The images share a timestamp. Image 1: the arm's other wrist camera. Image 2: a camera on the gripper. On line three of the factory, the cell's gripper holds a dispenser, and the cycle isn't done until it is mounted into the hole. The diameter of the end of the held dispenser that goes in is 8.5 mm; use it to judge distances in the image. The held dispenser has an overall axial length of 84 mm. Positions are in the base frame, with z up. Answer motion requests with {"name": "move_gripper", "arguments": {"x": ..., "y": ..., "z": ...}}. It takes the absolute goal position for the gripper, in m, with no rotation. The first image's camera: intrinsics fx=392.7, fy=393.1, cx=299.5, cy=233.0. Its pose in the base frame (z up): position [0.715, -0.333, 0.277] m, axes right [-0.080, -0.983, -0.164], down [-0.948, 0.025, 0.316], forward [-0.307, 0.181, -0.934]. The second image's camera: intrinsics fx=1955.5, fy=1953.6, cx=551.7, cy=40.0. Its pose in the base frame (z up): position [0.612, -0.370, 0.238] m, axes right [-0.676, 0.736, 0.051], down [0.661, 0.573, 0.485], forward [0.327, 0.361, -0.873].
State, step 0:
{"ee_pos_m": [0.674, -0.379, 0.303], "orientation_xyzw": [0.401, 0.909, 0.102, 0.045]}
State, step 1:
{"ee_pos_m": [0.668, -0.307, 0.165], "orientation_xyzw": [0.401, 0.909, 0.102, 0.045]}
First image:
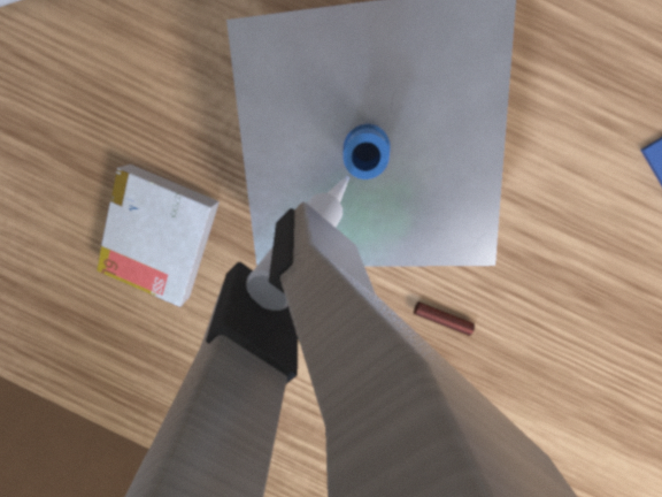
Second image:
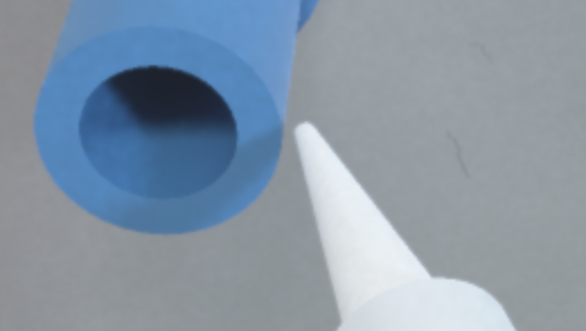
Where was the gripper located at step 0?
[0.674, -0.379, 0.303]

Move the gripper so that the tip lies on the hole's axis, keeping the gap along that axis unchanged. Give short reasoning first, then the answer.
Now at [0.668, -0.307, 0.165]
Move by [0.009, -0.008, 0.000]
x: 0.668 + 0.009 = 0.677
y: -0.307 - 0.008 = -0.315
z: 0.165 + 0.000 = 0.165
Answer: {"name": "move_gripper", "arguments": {"x": 0.677, "y": -0.315, "z": 0.165}}
